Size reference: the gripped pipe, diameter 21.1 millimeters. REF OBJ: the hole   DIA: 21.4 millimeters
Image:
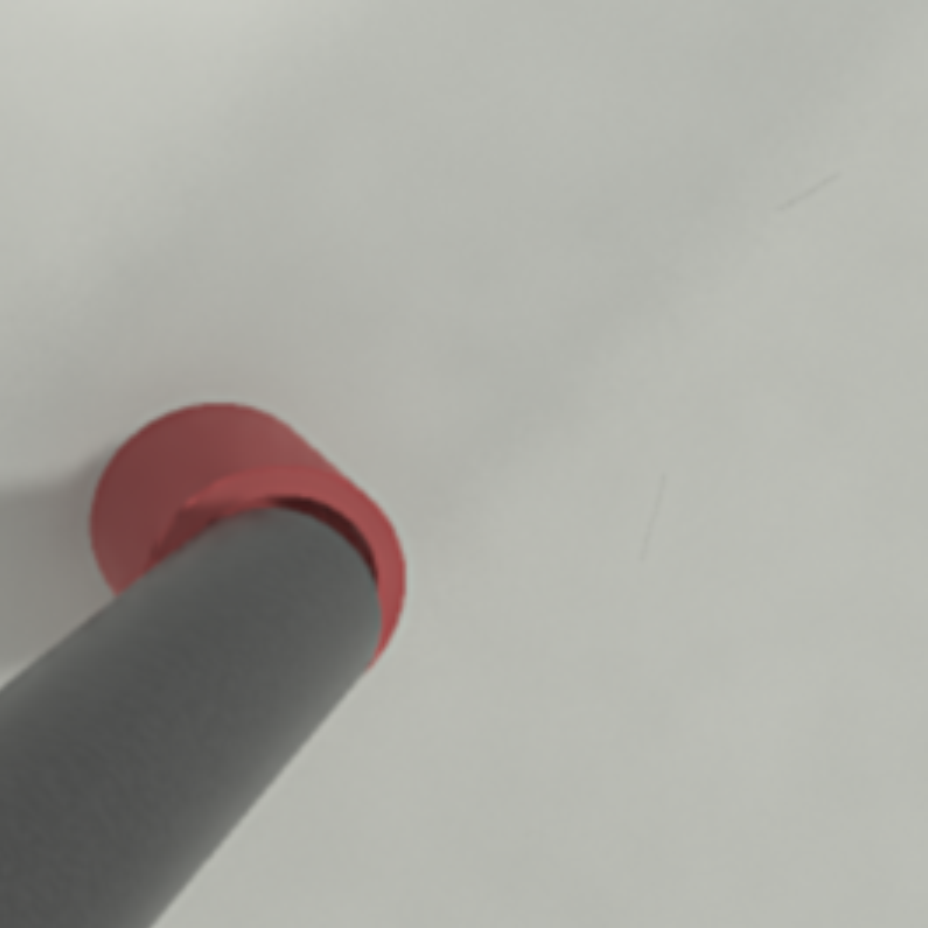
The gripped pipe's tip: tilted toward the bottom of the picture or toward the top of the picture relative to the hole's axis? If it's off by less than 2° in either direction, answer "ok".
ok
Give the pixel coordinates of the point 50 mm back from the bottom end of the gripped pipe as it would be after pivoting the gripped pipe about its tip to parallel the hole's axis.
(463, 836)
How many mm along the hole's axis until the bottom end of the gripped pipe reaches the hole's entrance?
6.7 mm
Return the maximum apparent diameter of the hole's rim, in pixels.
212 px
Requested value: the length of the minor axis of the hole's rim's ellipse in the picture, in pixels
190 px
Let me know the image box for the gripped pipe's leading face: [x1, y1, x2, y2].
[170, 508, 381, 710]
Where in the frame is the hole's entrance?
(274, 593)
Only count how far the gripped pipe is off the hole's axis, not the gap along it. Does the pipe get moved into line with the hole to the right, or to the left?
right
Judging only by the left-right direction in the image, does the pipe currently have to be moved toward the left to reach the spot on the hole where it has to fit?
No
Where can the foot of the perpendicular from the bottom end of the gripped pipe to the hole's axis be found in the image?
(294, 616)
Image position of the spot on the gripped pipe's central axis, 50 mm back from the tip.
(94, 783)
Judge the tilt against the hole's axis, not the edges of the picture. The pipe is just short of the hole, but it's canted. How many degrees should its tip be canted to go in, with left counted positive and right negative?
+32.6°
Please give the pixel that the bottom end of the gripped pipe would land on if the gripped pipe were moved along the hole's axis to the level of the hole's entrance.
(253, 587)
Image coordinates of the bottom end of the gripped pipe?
(273, 610)
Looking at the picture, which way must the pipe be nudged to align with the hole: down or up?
Down
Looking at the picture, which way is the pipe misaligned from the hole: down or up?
Up
